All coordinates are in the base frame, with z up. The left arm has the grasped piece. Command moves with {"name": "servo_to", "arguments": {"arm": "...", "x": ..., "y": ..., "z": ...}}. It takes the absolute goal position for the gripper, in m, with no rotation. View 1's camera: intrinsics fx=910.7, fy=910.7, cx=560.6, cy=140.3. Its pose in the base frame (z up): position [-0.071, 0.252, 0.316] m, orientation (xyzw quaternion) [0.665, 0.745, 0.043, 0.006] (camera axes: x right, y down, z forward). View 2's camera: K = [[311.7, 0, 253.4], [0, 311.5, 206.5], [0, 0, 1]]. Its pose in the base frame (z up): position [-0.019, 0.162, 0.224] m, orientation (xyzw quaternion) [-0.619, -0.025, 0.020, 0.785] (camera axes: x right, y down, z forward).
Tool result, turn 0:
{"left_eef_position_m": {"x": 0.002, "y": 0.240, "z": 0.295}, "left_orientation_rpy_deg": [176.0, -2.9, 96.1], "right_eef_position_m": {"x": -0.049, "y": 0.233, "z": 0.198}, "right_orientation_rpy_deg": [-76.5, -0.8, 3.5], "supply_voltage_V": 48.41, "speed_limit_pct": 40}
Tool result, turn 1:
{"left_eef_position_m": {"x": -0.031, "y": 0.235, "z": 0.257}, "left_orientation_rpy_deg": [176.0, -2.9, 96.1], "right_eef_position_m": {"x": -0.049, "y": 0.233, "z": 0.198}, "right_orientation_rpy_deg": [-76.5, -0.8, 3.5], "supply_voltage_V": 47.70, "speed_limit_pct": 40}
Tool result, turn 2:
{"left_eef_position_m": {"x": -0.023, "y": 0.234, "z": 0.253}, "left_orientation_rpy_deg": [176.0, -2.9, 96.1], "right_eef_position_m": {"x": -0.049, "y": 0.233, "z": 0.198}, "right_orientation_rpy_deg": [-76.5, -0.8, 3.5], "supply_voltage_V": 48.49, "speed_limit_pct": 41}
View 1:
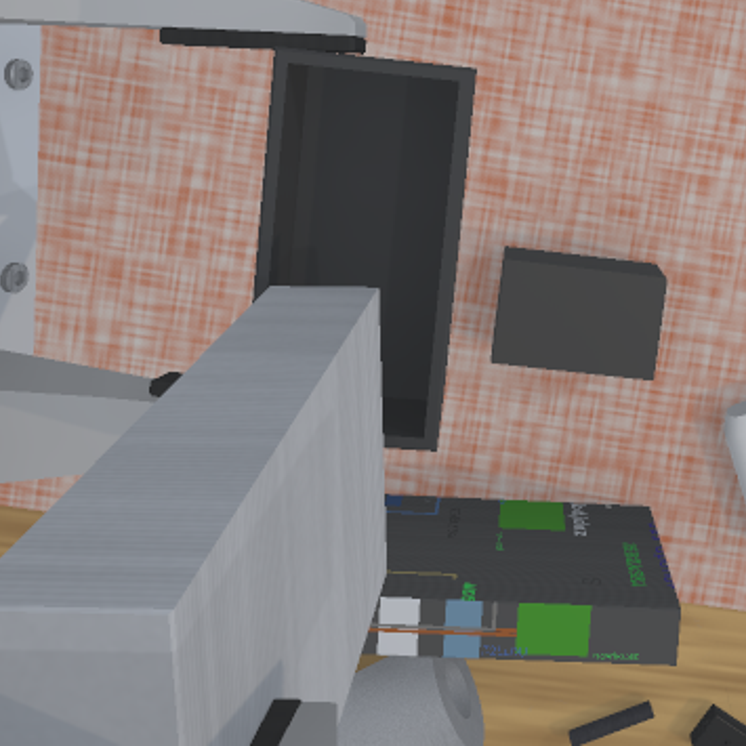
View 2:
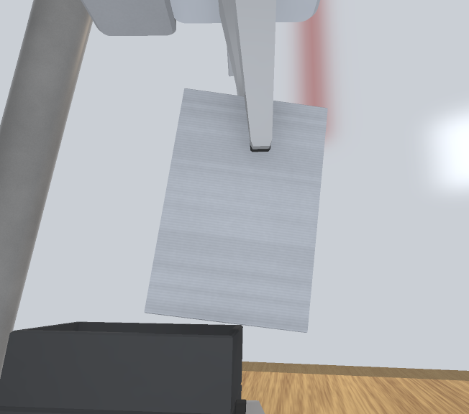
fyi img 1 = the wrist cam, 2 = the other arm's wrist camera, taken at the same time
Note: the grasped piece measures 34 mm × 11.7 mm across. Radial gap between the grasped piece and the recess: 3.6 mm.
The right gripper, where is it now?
{"x": -0.049, "y": 0.233, "z": 0.198}
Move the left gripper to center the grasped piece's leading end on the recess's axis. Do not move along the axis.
{"name": "servo_to", "arguments": {"arm": "left", "x": -0.043, "y": 0.235, "z": 0.253}}
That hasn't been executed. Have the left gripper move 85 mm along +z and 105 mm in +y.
{"name": "servo_to", "arguments": {"arm": "left", "x": -0.023, "y": 0.339, "z": 0.338}}
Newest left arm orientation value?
[176.0, -2.9, 96.1]
